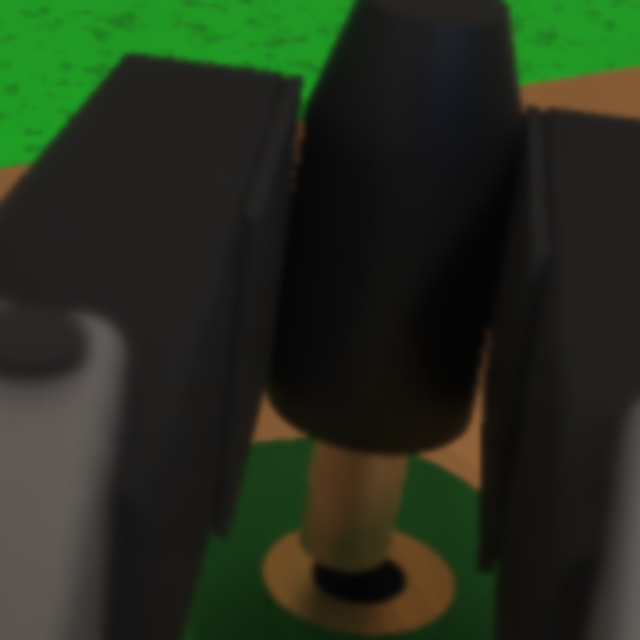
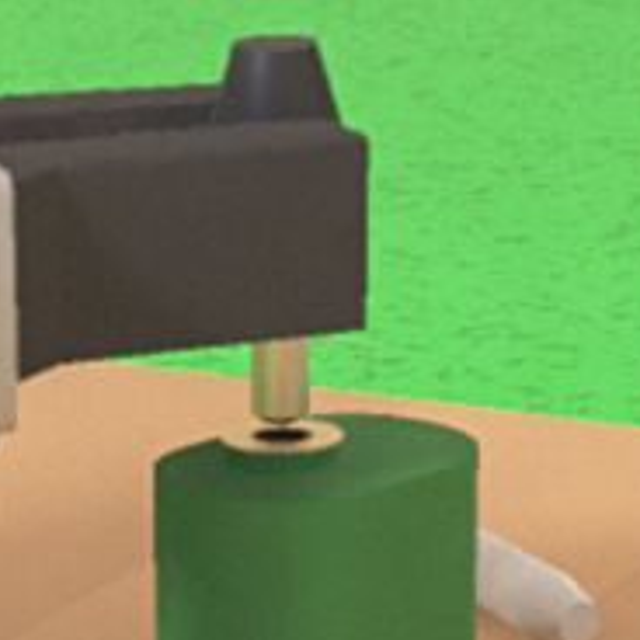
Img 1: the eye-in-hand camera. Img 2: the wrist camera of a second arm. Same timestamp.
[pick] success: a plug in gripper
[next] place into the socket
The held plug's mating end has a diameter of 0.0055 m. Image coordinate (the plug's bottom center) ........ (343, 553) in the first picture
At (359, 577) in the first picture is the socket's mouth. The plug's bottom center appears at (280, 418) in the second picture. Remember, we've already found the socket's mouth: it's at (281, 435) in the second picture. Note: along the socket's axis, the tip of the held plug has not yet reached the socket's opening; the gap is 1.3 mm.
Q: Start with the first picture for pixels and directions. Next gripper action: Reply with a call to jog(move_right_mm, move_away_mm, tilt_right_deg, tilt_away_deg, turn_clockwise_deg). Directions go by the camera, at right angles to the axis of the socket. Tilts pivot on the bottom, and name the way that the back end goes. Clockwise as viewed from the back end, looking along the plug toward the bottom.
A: jog(1.1, -0.3, -2, 1, 0)
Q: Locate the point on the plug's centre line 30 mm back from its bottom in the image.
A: (421, 87)
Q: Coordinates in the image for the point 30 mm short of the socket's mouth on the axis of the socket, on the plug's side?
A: (423, 109)
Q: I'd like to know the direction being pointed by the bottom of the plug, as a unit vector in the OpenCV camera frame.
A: [-0.13, 0.92, 0.36]
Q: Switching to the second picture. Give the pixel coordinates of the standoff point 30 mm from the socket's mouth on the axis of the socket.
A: (280, 113)
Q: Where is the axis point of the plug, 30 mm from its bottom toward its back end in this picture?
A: (275, 98)
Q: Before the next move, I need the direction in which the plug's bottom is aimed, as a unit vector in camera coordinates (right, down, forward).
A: [0.03, 0.92, 0.40]
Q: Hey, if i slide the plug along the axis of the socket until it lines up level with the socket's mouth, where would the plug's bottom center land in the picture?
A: (280, 432)
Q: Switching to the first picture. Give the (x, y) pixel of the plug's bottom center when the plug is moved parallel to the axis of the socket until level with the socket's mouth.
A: (340, 571)
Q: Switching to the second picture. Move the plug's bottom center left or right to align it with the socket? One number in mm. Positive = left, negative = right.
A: 0
